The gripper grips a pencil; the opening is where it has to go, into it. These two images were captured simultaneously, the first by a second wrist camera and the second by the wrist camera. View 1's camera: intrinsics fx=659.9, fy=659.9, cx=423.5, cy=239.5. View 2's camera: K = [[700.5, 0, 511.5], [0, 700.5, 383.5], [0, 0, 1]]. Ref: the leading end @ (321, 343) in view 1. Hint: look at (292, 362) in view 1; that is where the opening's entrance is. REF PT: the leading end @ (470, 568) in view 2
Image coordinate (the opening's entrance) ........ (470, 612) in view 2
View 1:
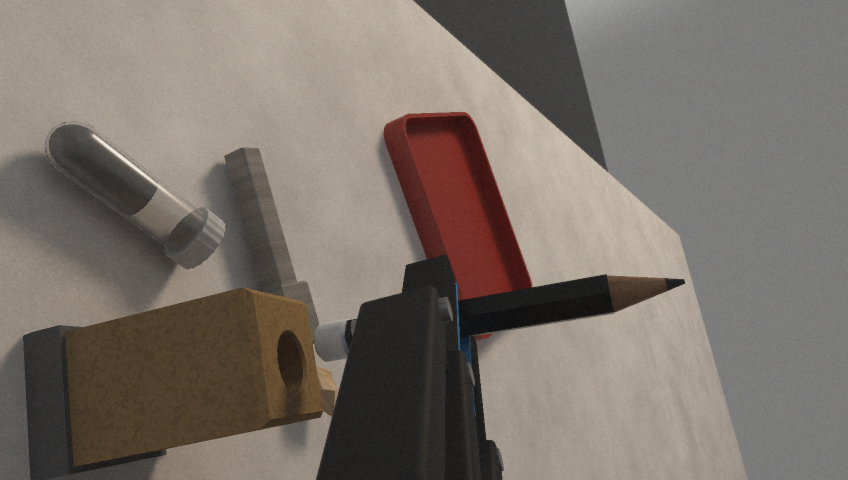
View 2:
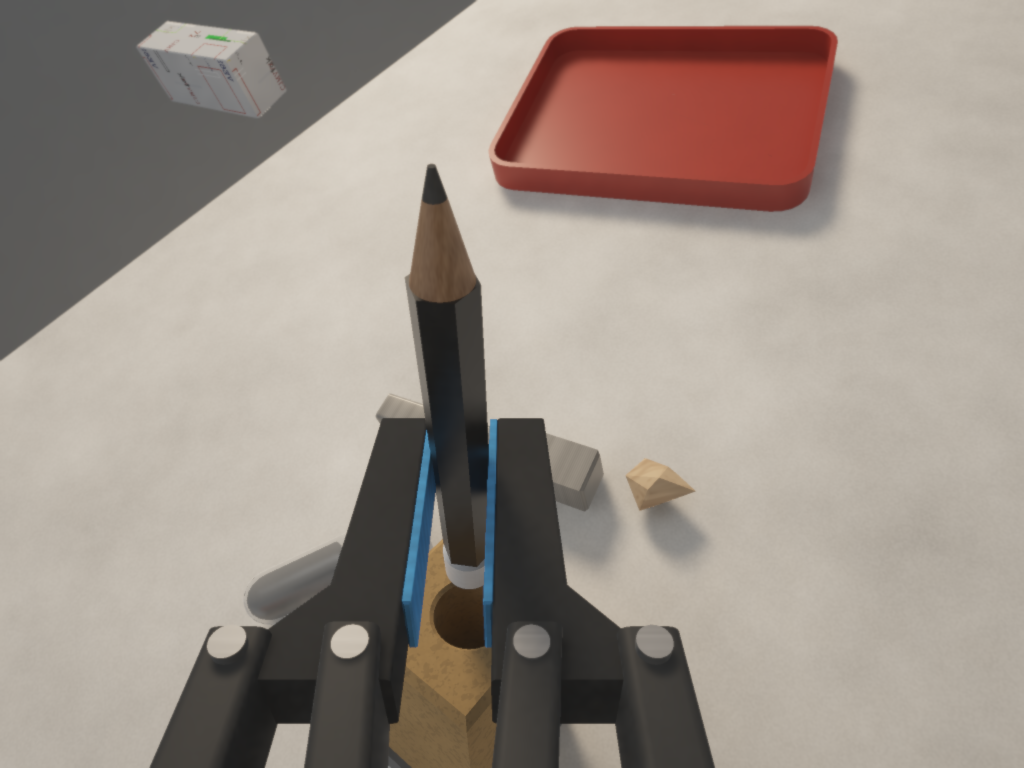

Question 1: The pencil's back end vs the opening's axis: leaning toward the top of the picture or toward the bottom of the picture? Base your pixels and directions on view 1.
Down

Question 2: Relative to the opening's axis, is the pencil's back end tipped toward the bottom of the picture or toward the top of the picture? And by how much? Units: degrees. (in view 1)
Down, 3 degrees

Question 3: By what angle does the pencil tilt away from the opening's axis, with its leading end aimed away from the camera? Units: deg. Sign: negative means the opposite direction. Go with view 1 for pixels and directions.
5

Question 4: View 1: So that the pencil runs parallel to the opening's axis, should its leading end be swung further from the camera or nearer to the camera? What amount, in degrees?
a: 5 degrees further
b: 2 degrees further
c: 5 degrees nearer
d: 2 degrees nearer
c

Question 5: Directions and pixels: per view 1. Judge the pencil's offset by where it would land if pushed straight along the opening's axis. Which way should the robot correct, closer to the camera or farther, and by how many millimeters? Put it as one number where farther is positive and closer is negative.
-5.2 mm

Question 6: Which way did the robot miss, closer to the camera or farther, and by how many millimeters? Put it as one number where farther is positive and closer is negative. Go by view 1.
+5.2 mm
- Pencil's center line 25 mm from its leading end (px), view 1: (409, 328)
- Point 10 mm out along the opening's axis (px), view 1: (328, 354)
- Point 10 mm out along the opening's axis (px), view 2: (468, 584)
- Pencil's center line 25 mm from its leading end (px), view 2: (463, 499)
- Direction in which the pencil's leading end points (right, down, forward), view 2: [0.01, 0.69, 0.72]
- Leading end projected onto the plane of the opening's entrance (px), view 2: (471, 586)
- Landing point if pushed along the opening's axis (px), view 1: (298, 348)
